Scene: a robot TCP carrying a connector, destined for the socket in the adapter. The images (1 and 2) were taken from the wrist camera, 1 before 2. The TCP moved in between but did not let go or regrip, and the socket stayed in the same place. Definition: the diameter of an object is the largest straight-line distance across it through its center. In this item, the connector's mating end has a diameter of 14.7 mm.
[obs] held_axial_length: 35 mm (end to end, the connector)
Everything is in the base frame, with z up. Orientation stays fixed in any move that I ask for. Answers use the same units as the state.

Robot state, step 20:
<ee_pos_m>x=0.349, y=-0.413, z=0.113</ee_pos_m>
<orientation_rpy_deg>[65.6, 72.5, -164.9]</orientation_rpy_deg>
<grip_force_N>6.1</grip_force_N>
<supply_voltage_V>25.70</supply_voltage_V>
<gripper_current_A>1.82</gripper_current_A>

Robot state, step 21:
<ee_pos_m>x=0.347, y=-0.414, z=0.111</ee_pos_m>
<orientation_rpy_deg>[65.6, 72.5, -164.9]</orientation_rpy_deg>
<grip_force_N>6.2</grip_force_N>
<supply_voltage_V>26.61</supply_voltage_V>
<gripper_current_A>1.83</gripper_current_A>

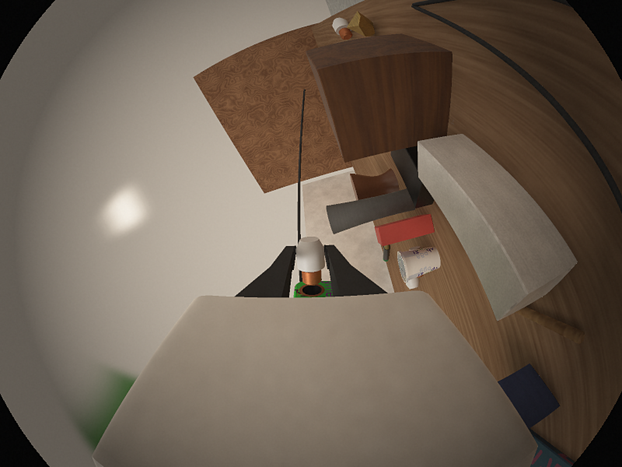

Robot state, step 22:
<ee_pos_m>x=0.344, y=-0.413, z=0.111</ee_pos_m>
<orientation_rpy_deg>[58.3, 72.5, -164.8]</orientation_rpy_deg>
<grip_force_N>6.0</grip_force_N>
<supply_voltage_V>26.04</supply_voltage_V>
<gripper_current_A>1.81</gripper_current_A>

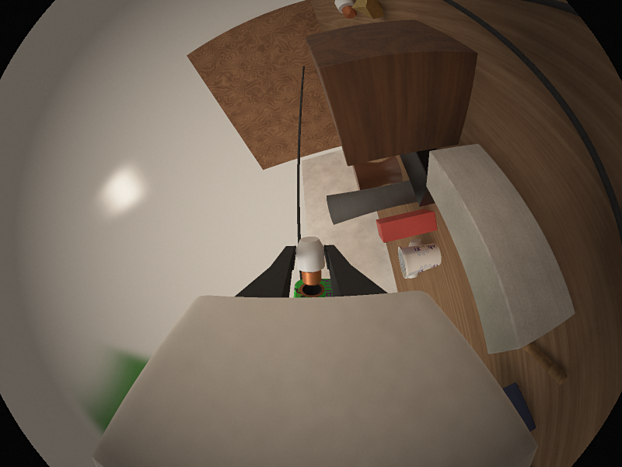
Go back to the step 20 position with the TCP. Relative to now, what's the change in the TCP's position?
x=0.005, y=0.000, z=0.002

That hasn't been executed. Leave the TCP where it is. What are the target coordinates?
x=0.344, y=-0.413, z=0.111

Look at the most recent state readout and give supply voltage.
26.04 V
